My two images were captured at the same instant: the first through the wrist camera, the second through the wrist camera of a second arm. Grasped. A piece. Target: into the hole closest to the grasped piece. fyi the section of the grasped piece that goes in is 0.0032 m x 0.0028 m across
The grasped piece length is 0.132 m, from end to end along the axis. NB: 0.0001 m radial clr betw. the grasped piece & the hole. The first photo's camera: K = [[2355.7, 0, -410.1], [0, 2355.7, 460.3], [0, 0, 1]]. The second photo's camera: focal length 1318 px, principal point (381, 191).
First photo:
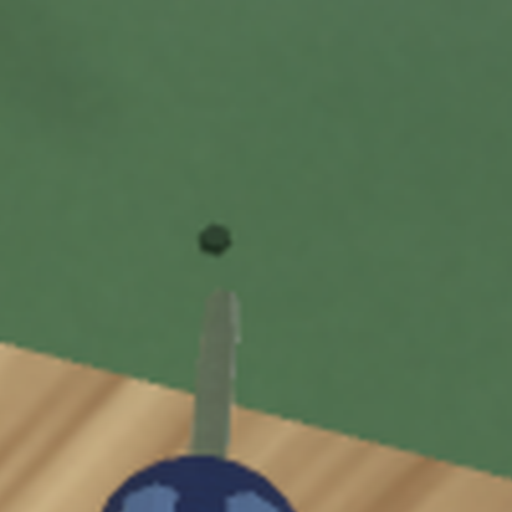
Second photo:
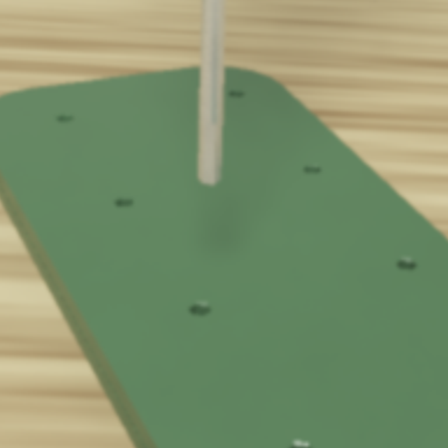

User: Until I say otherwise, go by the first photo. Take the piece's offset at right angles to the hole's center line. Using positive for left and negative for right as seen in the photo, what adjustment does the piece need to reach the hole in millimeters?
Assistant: +2.6 mm

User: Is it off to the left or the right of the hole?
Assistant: right

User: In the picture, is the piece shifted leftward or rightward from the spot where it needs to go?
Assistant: It's shifted rightward.

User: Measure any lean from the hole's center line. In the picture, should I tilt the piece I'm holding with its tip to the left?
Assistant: No

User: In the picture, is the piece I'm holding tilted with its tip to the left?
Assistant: Yes

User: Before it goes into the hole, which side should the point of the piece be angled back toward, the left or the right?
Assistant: It should be angled back toward the right.
